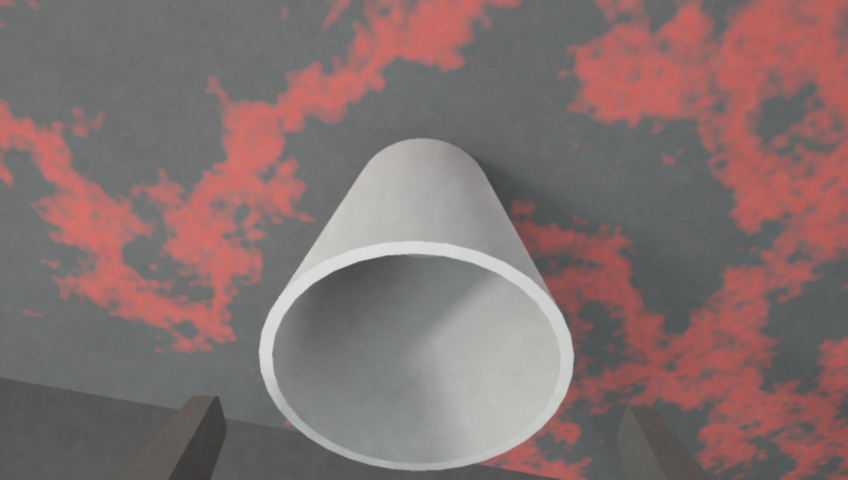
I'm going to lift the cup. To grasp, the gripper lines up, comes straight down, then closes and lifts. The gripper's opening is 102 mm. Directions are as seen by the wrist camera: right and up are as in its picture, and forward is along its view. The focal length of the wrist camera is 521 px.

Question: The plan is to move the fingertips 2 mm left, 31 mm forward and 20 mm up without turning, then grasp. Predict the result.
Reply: It's held firmly, and lifts cleanly.
